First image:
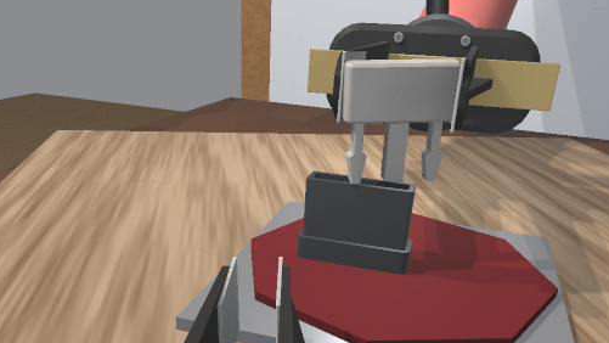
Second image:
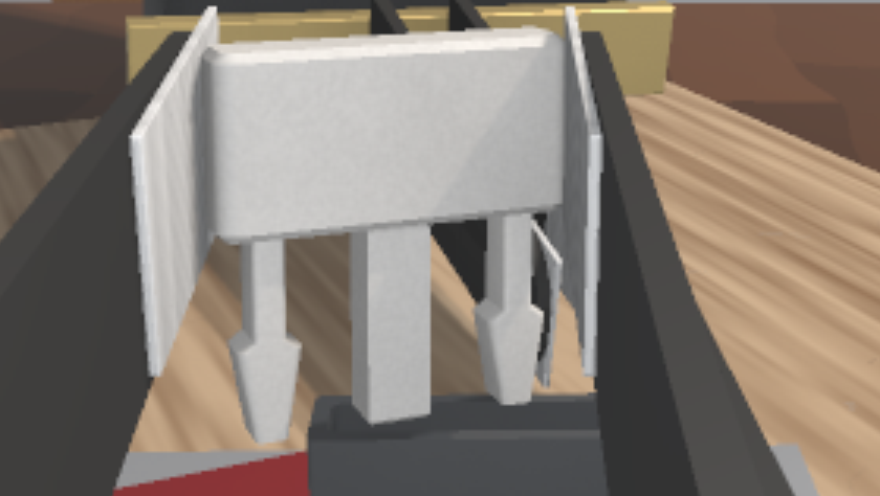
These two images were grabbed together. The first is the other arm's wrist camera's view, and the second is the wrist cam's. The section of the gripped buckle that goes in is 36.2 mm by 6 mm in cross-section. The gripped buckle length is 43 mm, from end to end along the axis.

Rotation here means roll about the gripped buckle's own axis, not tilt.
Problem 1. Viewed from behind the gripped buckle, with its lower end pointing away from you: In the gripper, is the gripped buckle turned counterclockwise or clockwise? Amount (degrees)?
23° counterclockwise
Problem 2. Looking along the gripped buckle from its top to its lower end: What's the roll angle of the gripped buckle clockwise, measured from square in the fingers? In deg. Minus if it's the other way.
-23
